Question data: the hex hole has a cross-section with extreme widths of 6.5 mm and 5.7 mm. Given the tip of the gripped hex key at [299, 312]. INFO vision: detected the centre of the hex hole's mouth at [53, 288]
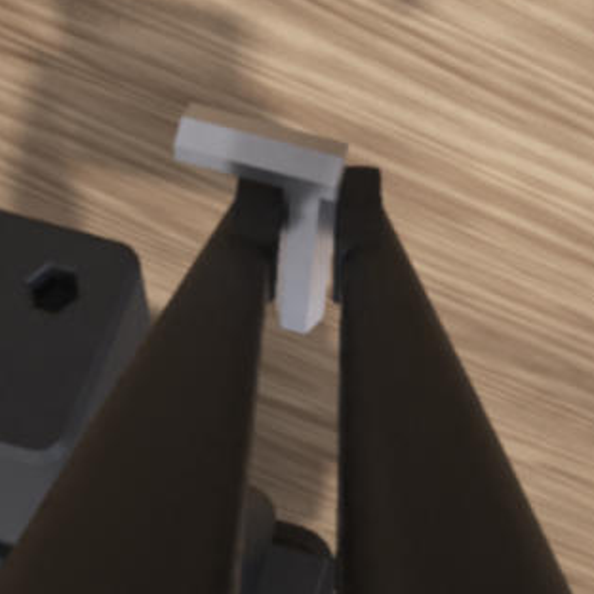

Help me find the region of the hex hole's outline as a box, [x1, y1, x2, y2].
[29, 265, 77, 311]
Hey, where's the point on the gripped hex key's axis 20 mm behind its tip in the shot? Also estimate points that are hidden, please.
[305, 242]
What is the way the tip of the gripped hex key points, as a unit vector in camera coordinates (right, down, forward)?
[-0.13, 0.57, 0.81]
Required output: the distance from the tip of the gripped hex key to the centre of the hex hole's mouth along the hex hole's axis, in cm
0.84
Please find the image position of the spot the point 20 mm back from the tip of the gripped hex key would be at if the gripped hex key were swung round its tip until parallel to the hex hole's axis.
[302, 243]
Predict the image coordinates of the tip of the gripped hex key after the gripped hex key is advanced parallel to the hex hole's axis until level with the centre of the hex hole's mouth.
[298, 337]
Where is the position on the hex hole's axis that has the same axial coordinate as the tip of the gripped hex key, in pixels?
[44, 261]
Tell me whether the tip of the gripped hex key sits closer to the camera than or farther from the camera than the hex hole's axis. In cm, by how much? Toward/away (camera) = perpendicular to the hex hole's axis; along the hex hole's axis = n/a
1.27 cm closer
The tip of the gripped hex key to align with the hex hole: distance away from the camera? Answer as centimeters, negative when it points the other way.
1.27
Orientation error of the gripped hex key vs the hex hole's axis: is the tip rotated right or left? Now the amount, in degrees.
1.0 degrees left
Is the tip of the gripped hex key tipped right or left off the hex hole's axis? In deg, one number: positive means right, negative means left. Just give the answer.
-1.0
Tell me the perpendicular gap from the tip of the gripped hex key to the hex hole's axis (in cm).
3.15
